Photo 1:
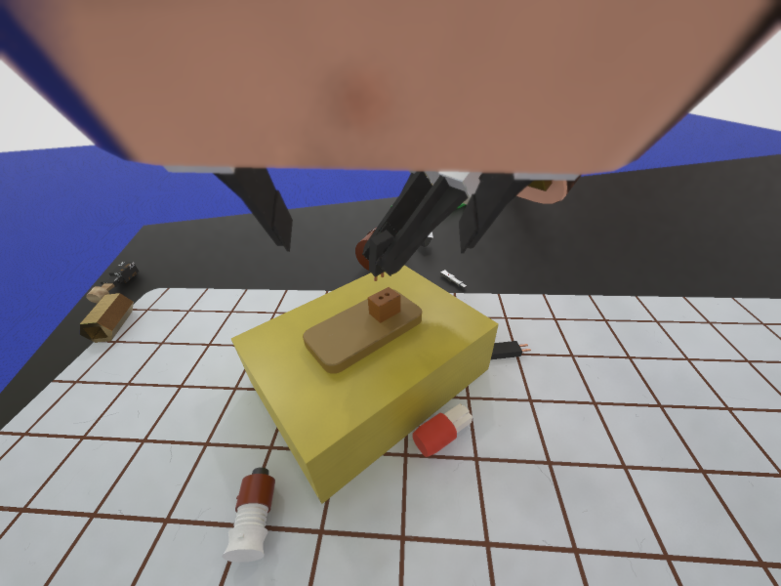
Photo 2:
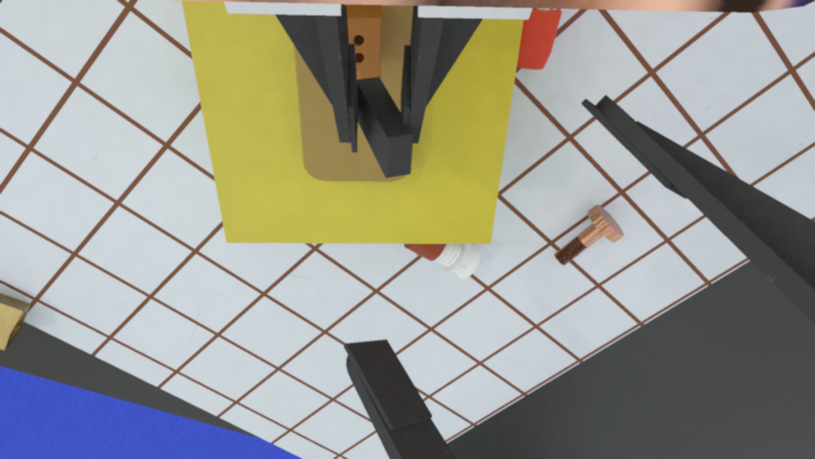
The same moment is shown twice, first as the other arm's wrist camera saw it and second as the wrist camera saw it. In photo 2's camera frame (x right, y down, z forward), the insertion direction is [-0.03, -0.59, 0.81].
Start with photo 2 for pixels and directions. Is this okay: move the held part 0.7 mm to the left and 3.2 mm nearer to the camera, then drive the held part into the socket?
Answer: No. Tilt the held part's rear end 17° to the left and 5° nearer to the camera, pivoting on its tip. Then make that move, and guide it straight in.
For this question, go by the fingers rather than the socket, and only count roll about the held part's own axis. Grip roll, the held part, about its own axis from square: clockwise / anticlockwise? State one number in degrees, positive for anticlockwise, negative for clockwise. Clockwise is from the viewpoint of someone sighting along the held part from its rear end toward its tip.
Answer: -1
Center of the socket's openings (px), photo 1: (384, 295)
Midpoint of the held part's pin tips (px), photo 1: (379, 278)
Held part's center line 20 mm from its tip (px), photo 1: (380, 256)
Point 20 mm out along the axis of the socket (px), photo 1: (382, 269)
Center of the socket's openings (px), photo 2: (359, 49)
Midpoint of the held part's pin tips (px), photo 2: (358, 82)
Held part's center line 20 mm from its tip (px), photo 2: (380, 122)
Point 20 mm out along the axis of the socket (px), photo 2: (356, 77)
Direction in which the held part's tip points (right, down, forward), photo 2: [-0.31, -0.65, 0.69]
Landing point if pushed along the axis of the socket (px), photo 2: (360, 60)
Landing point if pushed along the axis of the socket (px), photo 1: (380, 298)
